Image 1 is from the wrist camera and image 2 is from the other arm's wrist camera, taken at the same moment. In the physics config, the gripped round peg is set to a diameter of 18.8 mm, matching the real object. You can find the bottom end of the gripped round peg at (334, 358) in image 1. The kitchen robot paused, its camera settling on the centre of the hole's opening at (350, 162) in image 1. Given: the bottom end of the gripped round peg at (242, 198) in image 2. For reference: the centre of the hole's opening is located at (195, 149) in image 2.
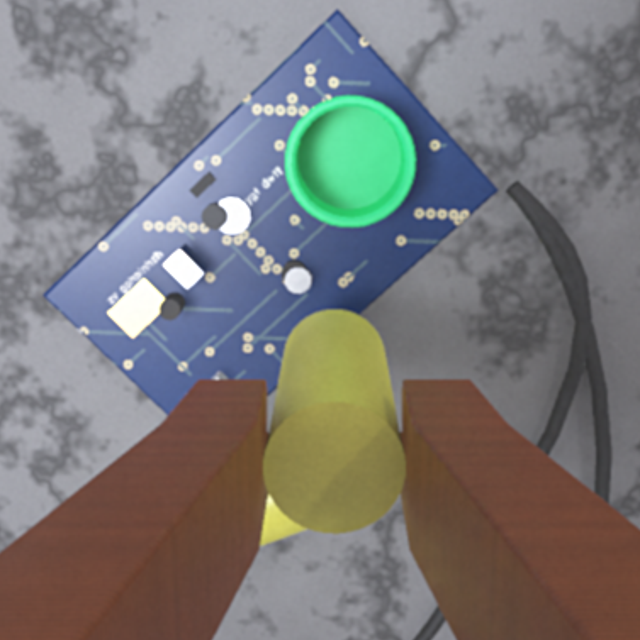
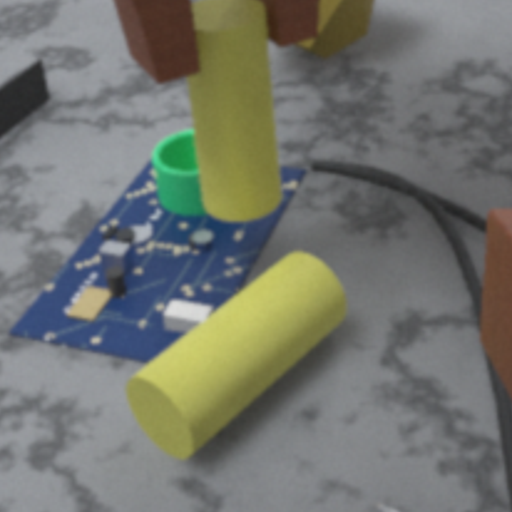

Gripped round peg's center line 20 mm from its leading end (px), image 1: (334, 395)
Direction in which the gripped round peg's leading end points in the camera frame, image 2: [0.10, 0.87, 0.48]
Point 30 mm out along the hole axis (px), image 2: (182, 50)
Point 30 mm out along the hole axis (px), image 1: (353, 179)
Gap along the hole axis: 5.3 mm
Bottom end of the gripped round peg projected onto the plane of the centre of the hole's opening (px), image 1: (334, 350)
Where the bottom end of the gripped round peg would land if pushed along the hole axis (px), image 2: (244, 216)
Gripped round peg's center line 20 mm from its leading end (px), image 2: (234, 125)
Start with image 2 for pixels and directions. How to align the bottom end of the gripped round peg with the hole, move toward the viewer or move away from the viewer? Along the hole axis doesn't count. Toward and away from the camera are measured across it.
Away
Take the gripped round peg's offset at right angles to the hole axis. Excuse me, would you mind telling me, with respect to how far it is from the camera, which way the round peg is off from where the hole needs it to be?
Too near the camera
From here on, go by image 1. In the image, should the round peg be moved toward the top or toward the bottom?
Top
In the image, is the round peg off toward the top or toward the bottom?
Bottom
